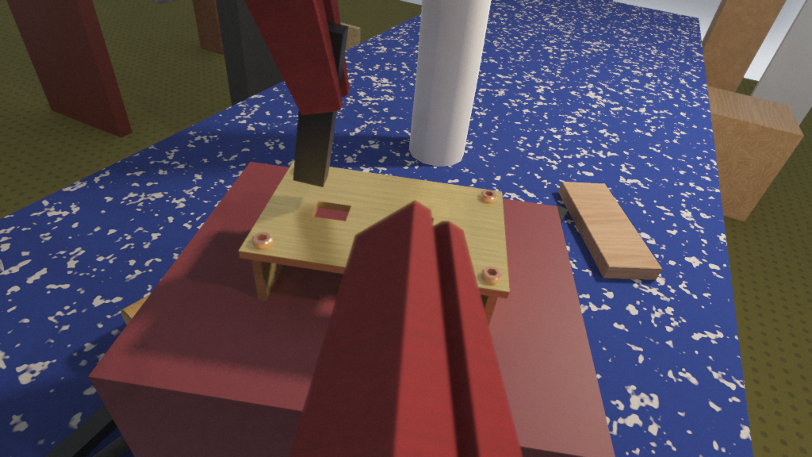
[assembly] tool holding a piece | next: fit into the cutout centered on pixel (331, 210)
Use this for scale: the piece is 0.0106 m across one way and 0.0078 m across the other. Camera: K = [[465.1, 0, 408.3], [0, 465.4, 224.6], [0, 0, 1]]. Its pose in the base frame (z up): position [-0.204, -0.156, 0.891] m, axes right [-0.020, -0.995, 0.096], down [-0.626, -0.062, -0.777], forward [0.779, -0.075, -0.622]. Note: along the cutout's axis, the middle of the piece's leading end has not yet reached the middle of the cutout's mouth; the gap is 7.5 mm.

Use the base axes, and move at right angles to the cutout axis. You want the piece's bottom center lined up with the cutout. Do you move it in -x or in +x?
-x
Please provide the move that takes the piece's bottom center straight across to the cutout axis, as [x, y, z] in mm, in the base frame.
[-8.5, -8.1, 0.0]
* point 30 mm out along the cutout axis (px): (330, 133)
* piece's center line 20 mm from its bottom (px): (316, 127)
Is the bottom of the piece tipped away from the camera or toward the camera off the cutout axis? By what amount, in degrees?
away, 2°
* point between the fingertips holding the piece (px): (326, 103)
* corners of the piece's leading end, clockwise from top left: (299, 168), (328, 175), (323, 187), (292, 180)
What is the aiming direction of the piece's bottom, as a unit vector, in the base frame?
[0.02, 0.13, -0.99]
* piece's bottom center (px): (310, 177)
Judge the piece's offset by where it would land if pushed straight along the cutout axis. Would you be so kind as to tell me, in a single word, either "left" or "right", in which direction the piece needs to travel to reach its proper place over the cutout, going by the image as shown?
right
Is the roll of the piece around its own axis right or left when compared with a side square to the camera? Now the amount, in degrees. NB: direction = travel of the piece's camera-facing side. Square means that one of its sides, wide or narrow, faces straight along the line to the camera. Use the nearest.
left, 11°
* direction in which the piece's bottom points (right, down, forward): [-0.22, 0.75, 0.62]
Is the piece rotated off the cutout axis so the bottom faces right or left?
left
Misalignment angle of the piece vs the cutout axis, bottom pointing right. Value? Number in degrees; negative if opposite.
-7
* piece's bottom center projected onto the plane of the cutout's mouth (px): (311, 195)
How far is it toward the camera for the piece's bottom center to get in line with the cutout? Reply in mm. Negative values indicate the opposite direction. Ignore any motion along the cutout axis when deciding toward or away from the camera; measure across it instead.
10
